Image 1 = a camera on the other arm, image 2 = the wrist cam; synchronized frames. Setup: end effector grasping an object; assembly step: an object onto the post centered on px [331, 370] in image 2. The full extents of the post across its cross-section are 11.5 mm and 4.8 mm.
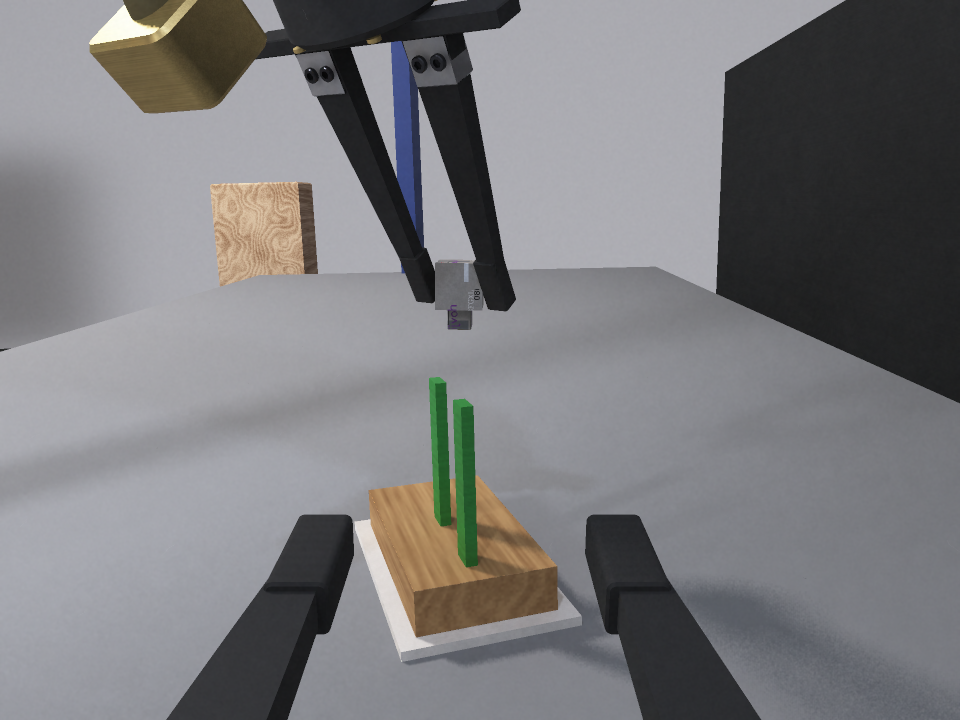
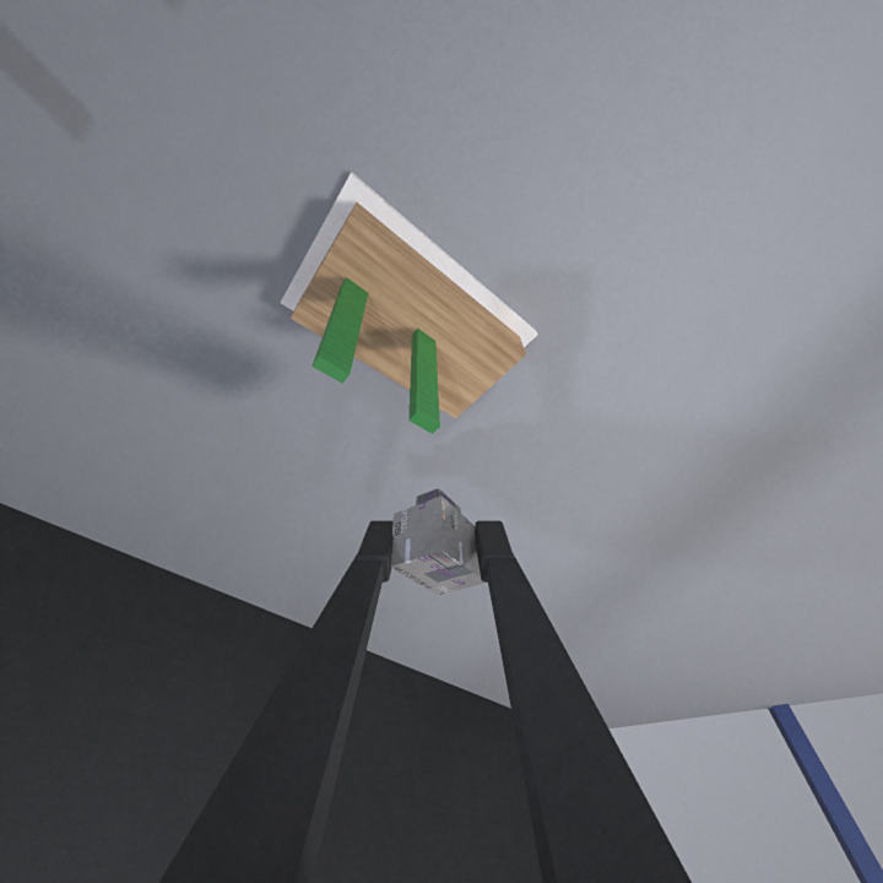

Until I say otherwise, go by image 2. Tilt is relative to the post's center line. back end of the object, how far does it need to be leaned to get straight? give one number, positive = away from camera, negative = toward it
-2.5°
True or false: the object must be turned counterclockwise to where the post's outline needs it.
True
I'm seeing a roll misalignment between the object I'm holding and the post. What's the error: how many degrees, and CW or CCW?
18.6° CW
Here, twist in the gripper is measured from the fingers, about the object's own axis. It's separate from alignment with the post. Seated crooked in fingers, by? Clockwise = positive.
-31.9°
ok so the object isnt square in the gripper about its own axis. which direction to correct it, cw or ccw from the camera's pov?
cw
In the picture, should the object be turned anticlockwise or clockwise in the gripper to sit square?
clockwise
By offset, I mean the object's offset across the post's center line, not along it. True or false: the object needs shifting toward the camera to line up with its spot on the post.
True
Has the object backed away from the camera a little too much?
Yes
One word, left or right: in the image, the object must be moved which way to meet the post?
left
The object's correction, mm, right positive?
-42.7 mm
